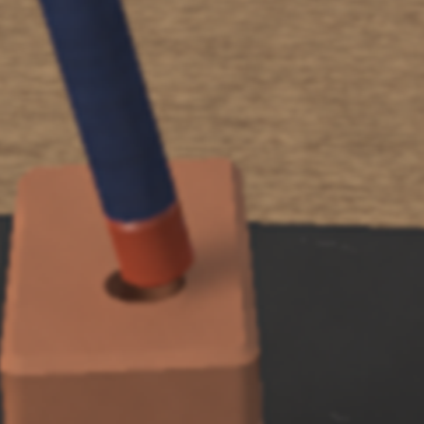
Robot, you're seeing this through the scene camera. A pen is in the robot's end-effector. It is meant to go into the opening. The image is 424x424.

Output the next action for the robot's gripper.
Tilt the pen's back end 11.0° right and 4.8° away from the camera, pivoting on its leading end. Shift the pen 2.1 mm left and 0.8 mm away from the camera. Then guide it straight in.
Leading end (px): (159, 269)
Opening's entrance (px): (144, 283)
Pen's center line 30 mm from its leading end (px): (100, 67)
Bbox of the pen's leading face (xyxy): [130, 251, 189, 287]
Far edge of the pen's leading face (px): (158, 252)
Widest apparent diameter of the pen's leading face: 60 px
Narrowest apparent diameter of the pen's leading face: 33 px
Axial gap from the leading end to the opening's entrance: 2.4 mm
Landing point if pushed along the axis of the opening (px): (160, 285)
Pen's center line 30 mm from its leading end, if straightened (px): (146, 51)
